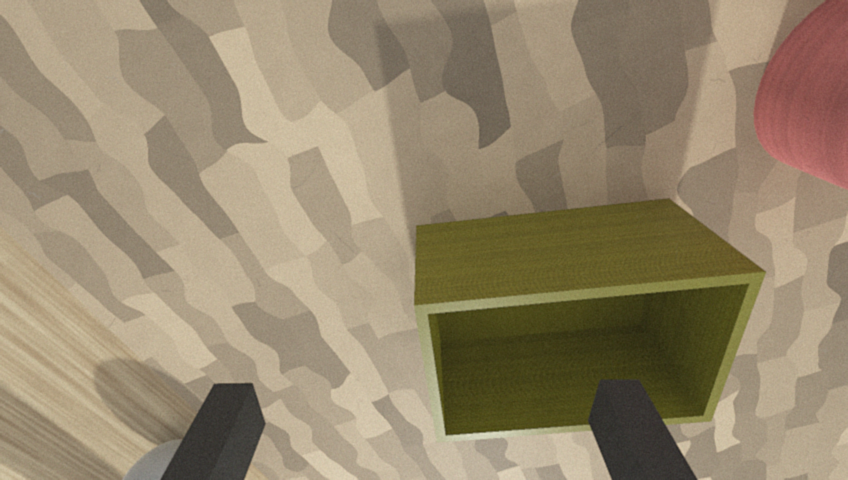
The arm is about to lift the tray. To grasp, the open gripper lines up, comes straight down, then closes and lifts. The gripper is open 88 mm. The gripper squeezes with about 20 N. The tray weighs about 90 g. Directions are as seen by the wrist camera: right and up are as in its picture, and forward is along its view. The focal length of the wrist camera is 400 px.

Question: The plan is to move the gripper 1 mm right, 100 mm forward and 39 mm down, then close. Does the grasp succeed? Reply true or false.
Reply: false
